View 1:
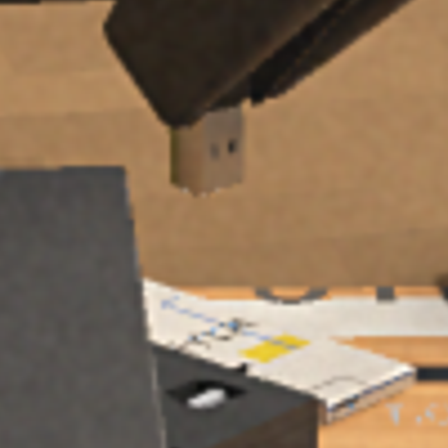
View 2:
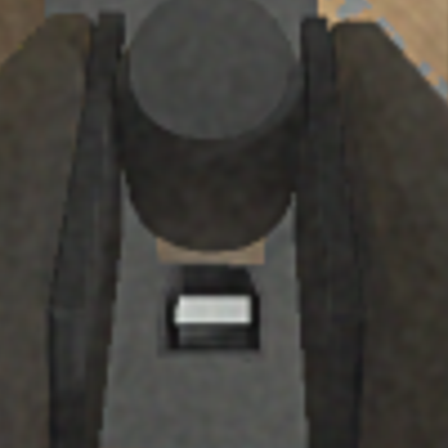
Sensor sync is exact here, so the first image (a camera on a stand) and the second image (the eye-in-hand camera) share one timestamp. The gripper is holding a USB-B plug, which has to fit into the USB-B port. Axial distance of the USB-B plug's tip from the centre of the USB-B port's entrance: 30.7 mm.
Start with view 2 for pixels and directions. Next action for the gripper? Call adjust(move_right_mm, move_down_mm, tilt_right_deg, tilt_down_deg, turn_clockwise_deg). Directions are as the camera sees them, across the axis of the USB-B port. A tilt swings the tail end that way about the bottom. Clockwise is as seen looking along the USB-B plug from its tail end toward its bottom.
adjust(-0.2, -0.1, 0, 0, 0)
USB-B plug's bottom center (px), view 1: [203, 184]
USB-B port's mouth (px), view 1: [204, 393]
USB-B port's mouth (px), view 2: [212, 308]
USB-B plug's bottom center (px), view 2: [212, 217]
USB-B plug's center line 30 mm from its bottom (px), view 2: [209, 87]
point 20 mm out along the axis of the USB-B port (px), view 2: [211, 251]
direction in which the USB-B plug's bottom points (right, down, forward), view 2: [0.00, 0.40, 0.92]
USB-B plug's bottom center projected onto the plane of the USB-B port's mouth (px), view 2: [214, 309]
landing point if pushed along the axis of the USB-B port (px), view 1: [206, 393]
